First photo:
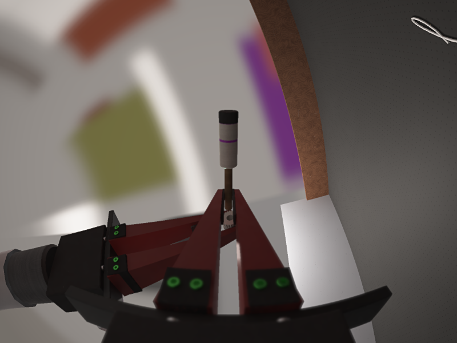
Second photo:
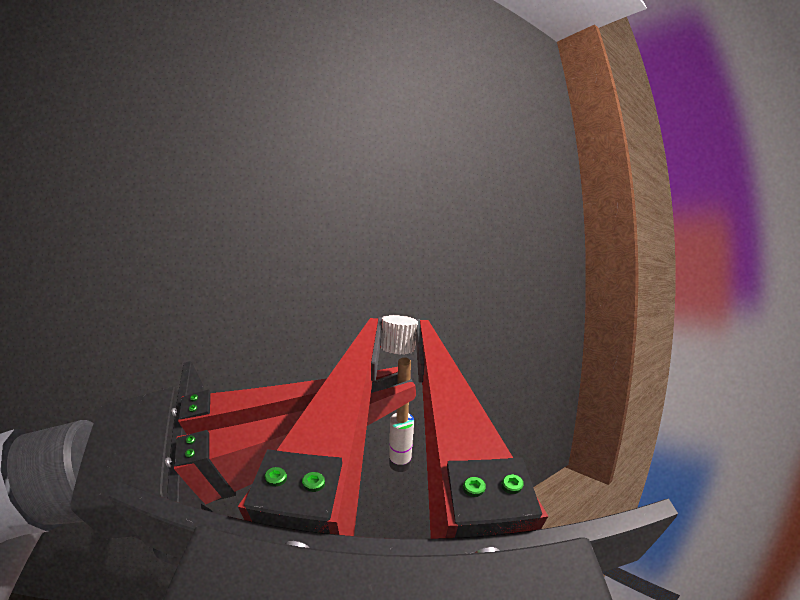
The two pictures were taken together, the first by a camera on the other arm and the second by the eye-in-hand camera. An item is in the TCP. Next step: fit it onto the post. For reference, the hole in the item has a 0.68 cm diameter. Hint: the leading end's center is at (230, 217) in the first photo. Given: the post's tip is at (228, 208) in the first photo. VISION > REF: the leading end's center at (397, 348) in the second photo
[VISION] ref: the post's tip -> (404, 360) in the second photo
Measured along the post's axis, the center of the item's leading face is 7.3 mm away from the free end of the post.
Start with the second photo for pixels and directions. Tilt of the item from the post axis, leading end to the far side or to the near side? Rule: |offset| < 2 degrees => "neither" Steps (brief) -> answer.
Leading end at (397, 348)
10 mm back along its center line: (399, 328)
If it were straight, that would be at (397, 330)
The difference has a component of 2.7 px to the far side
At about 1.09 px/mm, that's 2.7 / 1.09 = 2.5 mm
Its tail end leans asin(2.5 / 10) = 14° that way, so its leading end points to the near side
Answer: near side

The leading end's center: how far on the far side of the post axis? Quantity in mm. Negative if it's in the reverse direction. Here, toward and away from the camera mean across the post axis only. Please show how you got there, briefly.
The second photo: leading end at (397, 348), post at (404, 360)
The first photo: leading end at (230, 217), post at (228, 208)
Let g be the gap along the axis, d the offset away from the second photo's camera, and s the offset to the right in the second photo
s ≈ -3.8 mm
In the second photo it looks 5.8 mm out along the axis: 0.81 g + 0.59 d + 0.01 s = 5.8
In the first photo it looks 1.5 mm across the axis (right is positive): 0.91 d - 0.42 s = 1.5
Solving: g = 7.3 mm, d = -0.1 mm
Answer: -0.1

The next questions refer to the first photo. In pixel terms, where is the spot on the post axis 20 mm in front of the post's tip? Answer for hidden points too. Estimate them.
(228, 225)

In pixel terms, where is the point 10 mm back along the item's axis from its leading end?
(232, 224)

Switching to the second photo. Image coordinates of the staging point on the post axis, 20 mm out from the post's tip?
(406, 325)

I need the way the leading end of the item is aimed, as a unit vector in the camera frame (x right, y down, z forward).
[-0.11, 0.97, 0.20]

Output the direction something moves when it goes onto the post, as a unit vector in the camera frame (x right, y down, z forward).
[-0.03, 0.90, 0.44]

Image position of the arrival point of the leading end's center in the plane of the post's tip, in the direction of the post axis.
(396, 360)

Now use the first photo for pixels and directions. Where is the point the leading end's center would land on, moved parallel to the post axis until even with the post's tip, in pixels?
(230, 211)

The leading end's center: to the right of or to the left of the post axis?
right

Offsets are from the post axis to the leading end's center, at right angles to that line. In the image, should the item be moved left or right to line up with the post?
Left

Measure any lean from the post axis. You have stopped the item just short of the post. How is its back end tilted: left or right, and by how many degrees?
Right, 11°

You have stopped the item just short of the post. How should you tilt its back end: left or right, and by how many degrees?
Left, 11°
